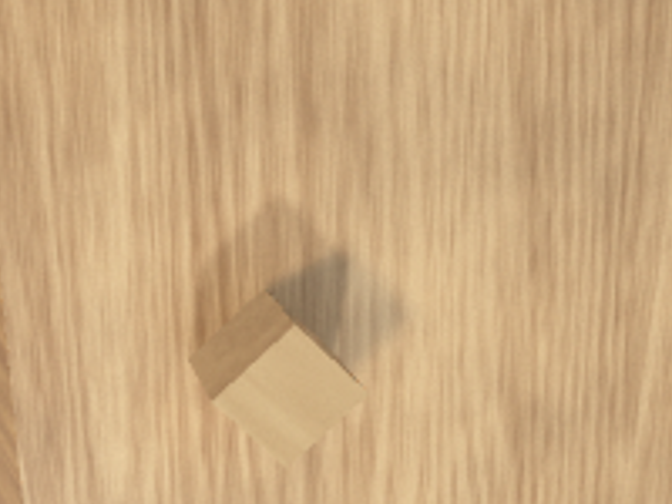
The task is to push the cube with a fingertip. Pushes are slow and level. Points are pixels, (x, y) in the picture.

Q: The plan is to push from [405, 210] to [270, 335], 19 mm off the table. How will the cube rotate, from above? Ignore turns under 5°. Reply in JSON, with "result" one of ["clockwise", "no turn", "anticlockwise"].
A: {"result": "anticlockwise"}
